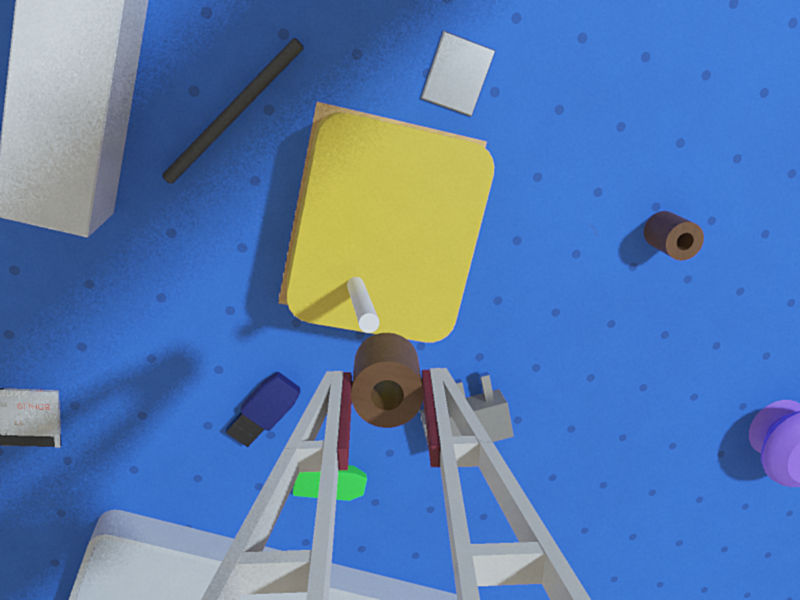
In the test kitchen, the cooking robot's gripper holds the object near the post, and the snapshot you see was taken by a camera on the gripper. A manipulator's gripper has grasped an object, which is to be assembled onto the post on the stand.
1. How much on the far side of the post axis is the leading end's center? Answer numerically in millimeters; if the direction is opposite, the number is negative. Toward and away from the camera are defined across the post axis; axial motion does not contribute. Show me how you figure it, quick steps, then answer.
Leading end at [386, 362], post at [369, 323]
Gap along the axis ≈ 39.8 mm
Pushed straight on, it lands at [368, 314]
Its miss has a component of 8.2 px closer to the camera
Scale that way ≈ 3.14 px/mm
Offset = 8.2 / 3.14 = 2.6 mm
Final answer: -2.6
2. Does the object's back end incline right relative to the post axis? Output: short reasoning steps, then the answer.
Leading end at [386, 362]
10 mm back along its center line: [386, 378]
If it were straight, that would be at [392, 377]
The difference has a component of 5.2 px left
At about 4.3 px/mm, that's 5.2 / 4.3 = 1.2 mm
Its back end leans asin(1.2 / 10) = 7° that way, so its leading end points right
Final answer: no
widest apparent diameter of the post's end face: 20 px
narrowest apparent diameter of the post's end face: 19 px
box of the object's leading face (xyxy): [354, 332, 418, 391]
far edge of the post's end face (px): [372, 331]
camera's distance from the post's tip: 21.0 cm
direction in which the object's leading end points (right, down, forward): [-0.03, -0.29, 0.96]
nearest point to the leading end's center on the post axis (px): [386, 372]
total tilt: 7 degrees
